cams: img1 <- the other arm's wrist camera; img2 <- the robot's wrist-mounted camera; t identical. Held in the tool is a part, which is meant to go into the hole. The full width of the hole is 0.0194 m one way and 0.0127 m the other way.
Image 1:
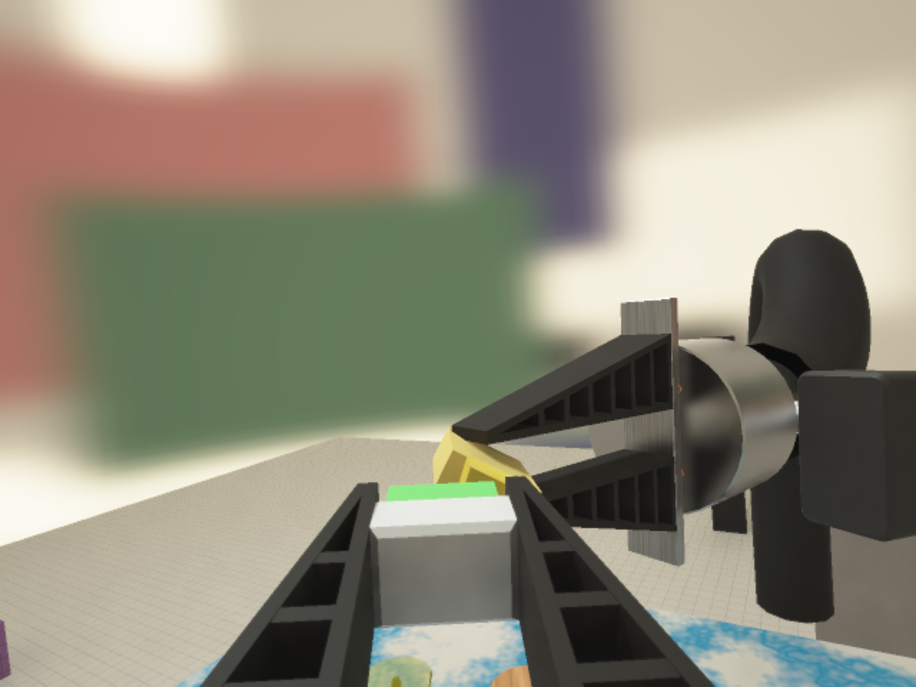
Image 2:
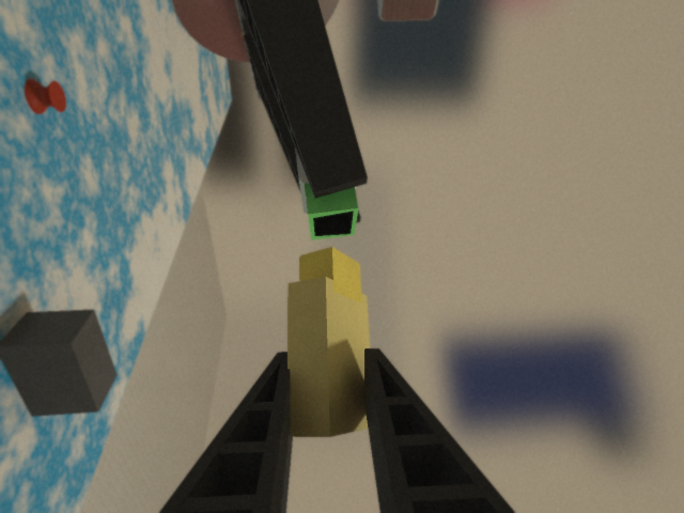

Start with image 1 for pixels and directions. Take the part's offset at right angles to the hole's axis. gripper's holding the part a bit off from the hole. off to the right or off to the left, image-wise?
to the right

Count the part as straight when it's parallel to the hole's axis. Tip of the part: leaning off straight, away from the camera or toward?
Toward

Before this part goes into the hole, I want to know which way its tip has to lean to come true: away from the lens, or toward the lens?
Away from the lens

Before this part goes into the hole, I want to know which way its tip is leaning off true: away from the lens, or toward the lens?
Toward the lens

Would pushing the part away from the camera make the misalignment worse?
Yes
